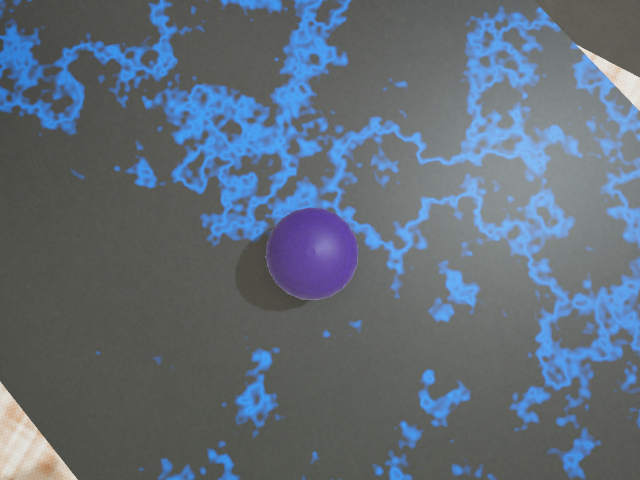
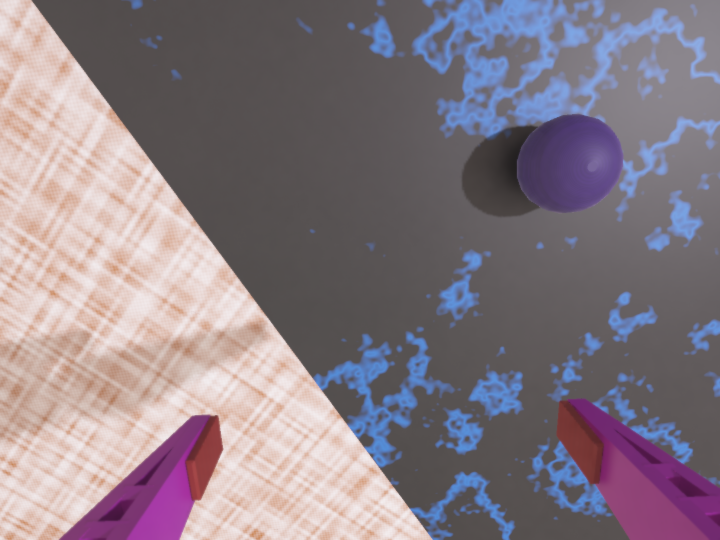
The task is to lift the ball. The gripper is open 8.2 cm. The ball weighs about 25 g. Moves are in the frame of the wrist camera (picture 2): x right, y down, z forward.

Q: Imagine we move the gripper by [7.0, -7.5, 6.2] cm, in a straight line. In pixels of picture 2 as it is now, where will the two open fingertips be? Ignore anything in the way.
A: [454, 179] and [667, 169]

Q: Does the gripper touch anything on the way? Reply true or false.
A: false
